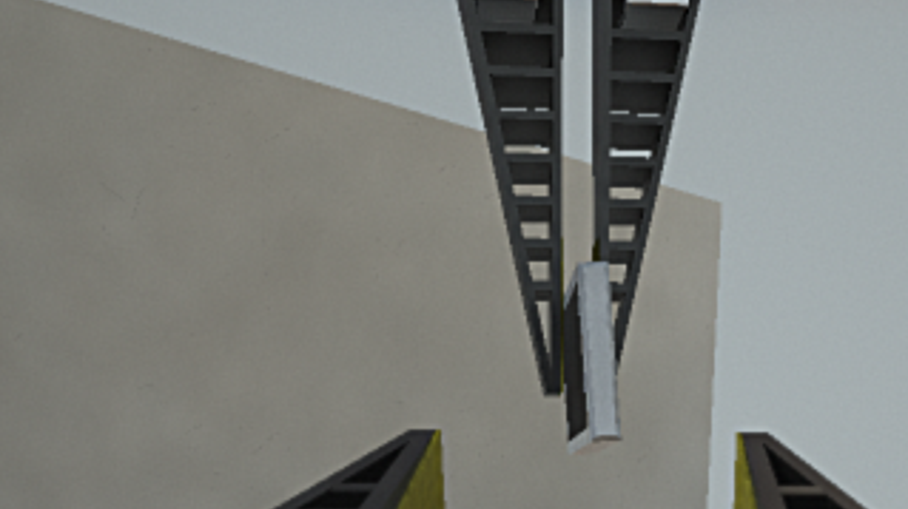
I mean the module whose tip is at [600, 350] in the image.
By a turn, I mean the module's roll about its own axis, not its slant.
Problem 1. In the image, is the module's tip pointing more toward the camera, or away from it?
toward
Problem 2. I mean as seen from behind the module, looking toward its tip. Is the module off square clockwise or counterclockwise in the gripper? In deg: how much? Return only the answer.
4° clockwise
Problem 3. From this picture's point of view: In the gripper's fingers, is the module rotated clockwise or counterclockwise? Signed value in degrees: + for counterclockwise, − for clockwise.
4
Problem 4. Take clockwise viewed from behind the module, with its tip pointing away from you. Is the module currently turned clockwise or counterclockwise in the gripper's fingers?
clockwise
